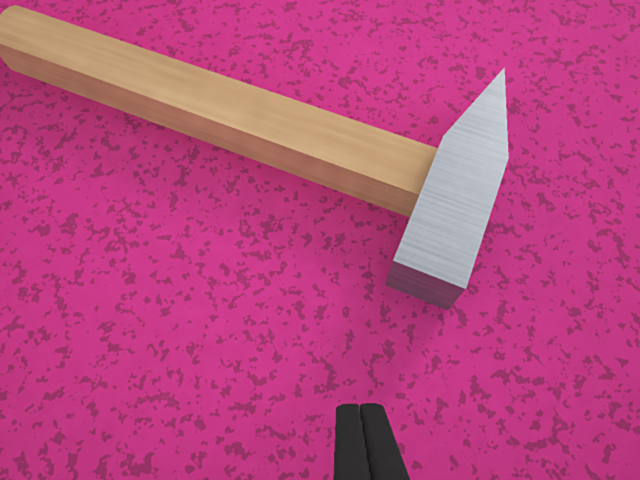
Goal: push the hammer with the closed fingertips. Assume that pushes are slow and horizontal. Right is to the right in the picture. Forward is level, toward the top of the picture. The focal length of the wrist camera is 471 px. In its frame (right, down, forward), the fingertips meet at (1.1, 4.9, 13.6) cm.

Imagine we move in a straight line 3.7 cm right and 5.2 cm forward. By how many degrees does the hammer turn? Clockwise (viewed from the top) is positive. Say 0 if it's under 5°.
-12
